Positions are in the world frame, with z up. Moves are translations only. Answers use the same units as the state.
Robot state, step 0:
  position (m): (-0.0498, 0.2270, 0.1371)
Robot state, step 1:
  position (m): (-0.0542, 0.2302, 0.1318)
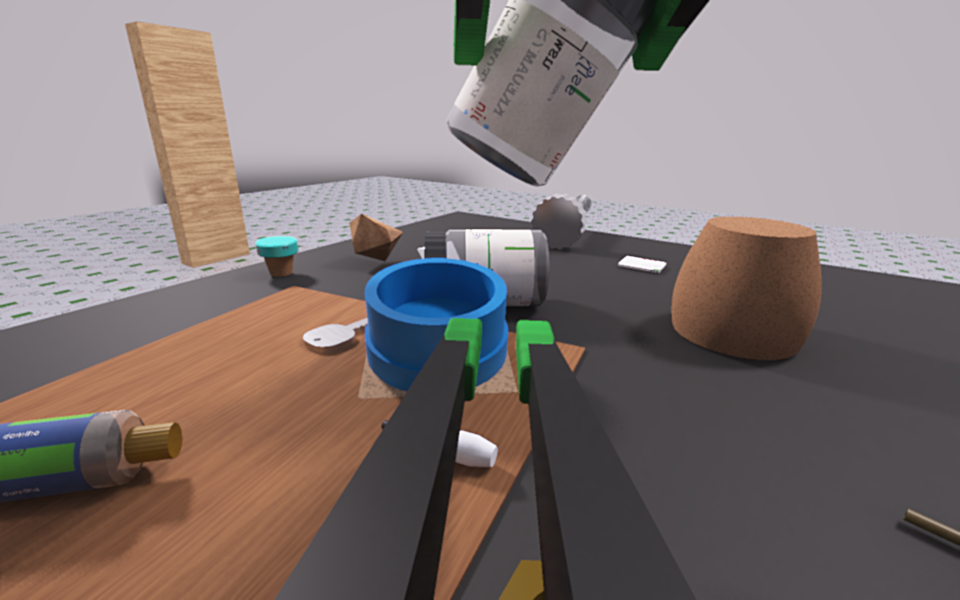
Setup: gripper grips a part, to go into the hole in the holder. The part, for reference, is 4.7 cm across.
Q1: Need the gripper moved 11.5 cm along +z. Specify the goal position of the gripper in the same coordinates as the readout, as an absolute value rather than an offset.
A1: (-0.0542, 0.2302, 0.2468)
